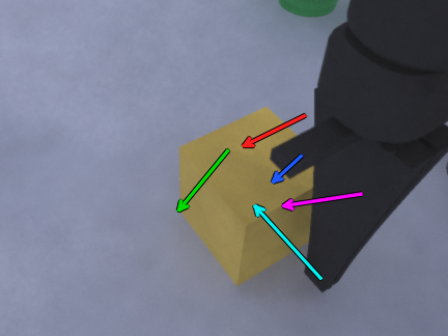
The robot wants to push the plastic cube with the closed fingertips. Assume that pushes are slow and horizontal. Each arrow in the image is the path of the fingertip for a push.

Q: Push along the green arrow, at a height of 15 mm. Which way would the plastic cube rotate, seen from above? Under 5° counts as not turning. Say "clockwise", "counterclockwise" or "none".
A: counterclockwise
